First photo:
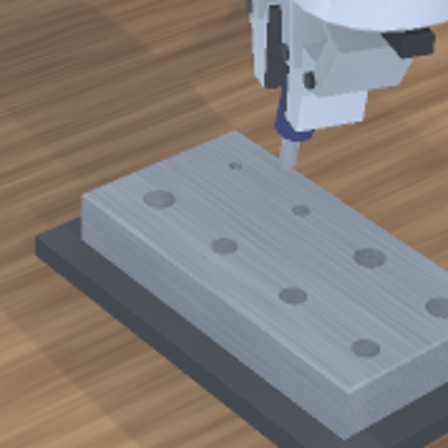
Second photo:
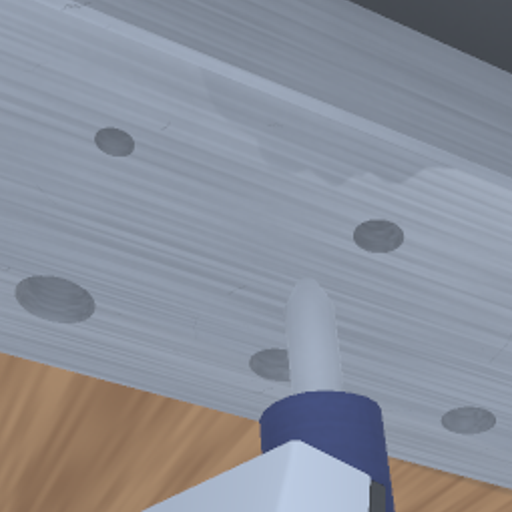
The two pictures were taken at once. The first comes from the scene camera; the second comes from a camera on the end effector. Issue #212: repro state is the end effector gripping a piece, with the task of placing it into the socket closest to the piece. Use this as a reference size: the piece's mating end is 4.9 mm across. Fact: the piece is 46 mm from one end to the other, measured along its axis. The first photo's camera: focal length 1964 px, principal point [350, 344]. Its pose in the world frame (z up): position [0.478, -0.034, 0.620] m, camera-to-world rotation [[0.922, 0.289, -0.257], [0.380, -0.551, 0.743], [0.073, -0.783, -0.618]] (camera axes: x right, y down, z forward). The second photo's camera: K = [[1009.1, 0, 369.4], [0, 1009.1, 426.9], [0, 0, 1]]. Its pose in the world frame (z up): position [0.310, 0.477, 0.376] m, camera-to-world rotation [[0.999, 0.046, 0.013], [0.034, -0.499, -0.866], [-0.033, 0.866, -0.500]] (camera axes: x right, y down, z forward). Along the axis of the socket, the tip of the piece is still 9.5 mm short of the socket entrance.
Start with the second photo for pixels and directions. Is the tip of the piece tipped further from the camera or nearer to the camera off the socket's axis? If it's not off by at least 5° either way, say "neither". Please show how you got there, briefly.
Tip at [306, 283]
10 mm back along its center line: [315, 371]
If it were straight, that would be at [299, 368]
The difference has a component of 3.7 px further from the camera
At about 5.83 px/mm, that's 3.7 / 5.83 = 0.6 mm
Its rear end leans asin(0.6 / 10) = 3° that way, so its tip points nearer to the camera
Answer: neither
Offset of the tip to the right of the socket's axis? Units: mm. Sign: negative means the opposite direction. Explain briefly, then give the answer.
Tip at [306, 283], socket at [378, 236]
Gap along the axis ≈ 9.5 mm
Pushed straight in, it lands at [312, 210]
Its miss has a component of 67.6 px to the left
Scale that way ≈ 9.56 px/mm
Offset = 67.6 / 9.56 = 7.1 mm
Answer: -7.1
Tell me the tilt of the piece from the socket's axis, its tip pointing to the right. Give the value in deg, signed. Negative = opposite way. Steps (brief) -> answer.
Tip at [306, 283]
10 mm back along its center line: [315, 371]
If it were straight, that would be at [299, 368]
The difference has a component of 16.3 px to the right
At about 10.68 px/mm, that's 16.3 / 10.68 = 1.5 mm
Its rear end leans asin(1.5 / 10) = 9° that way, so its tip points to the left
Answer: -9
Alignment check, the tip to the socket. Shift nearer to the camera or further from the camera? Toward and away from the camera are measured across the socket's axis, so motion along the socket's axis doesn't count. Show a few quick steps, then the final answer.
The second photo: tip at [306, 283], socket at [378, 236]
The first photo: tip at [285, 169], socket at [300, 210]
Let g be the gap along the axis, d the offset away from the second photo's camera, and s the offset to the right in the second photo
s ≈ -7.1 mm
In the second photo it looks 4.8 mm out along the axis: 0.76 g + 0.65 d + 0.03 s = 4.8
In the first photo it looks 11.2 mm out along the axis: 0.82 g - 0.52 d - 0.22 s = 11.2
Solving: g = 9.6 mm, d = -3.5 mm
Answer: further
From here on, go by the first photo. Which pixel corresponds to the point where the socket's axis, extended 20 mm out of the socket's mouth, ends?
[305, 150]
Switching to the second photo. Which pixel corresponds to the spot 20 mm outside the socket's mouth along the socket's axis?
[372, 396]
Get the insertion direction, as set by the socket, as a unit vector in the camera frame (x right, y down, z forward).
[0.03, -0.87, 0.50]
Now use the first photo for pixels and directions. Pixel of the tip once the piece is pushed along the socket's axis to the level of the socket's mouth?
[283, 197]
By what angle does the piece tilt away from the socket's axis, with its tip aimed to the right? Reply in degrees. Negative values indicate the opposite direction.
-7
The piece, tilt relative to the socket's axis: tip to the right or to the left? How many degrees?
left, 7°
